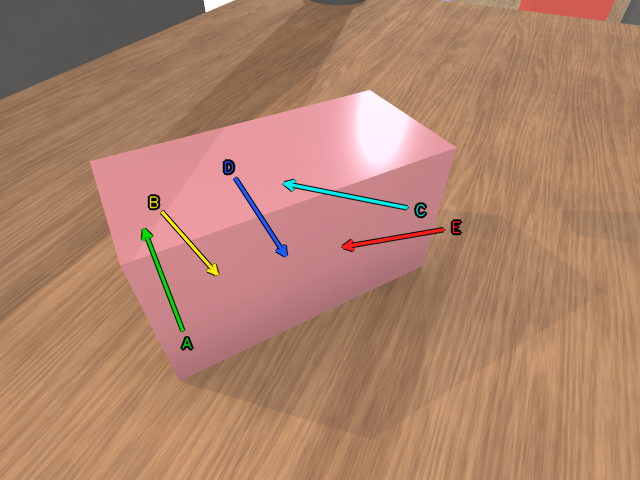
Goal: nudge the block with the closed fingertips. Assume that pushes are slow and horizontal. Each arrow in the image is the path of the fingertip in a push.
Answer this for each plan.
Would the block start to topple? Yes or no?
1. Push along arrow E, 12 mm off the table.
No
